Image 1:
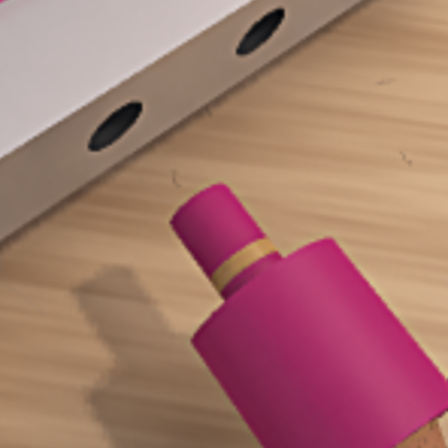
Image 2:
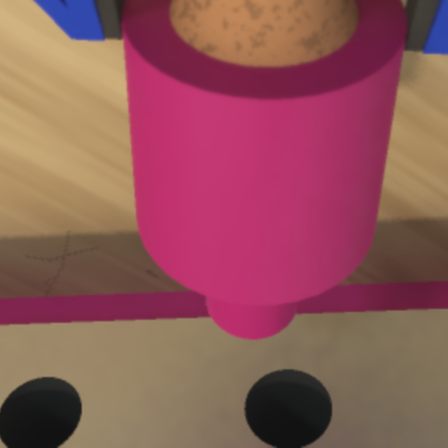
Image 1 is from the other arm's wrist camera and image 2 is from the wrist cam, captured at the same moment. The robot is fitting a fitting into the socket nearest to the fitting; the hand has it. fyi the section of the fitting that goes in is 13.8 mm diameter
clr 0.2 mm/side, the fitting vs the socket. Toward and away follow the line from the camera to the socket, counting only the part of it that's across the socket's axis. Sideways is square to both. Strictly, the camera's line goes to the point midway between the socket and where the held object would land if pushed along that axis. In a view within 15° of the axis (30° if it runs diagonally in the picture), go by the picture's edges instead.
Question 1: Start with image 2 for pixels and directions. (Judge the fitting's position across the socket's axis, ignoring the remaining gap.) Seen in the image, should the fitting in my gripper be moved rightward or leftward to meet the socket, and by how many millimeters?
Rightward, 4.1 mm

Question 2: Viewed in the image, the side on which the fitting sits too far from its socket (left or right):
Left

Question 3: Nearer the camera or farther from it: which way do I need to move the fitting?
Nearer the camera.

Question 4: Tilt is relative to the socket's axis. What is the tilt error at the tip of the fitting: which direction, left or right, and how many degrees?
Left, 6°

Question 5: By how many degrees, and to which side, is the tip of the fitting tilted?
6° to the left

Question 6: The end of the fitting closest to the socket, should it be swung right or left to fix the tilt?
It should be swung right.
